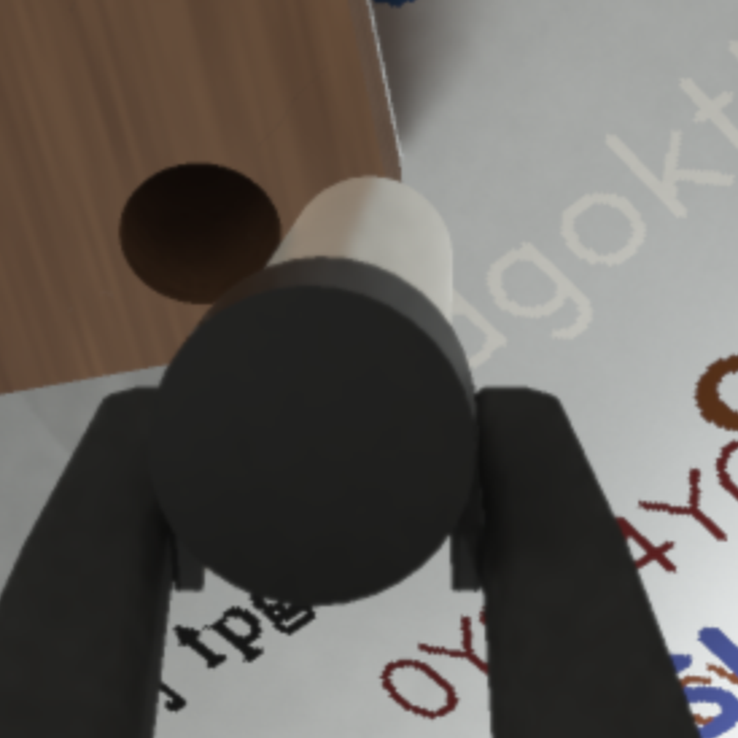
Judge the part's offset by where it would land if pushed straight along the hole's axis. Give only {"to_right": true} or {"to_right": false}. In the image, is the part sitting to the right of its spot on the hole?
{"to_right": true}
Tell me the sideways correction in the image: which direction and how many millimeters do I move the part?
Left, 15 mm
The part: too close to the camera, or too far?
Too close
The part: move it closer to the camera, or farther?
Farther
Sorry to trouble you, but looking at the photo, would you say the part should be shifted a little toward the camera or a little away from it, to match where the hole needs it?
away
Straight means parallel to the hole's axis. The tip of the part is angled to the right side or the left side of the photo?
It is angled to the right side.
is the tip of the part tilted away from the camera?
yes
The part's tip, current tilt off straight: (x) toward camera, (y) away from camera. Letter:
y
